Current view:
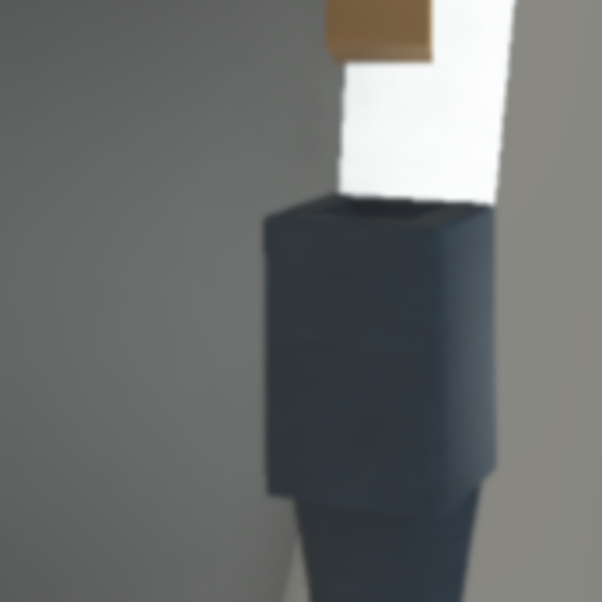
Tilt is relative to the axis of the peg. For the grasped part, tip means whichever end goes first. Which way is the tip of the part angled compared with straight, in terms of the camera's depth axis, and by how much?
Toward the camera, 14°
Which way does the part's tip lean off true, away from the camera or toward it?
Toward
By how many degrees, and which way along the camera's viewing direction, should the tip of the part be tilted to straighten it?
14° away from the camera
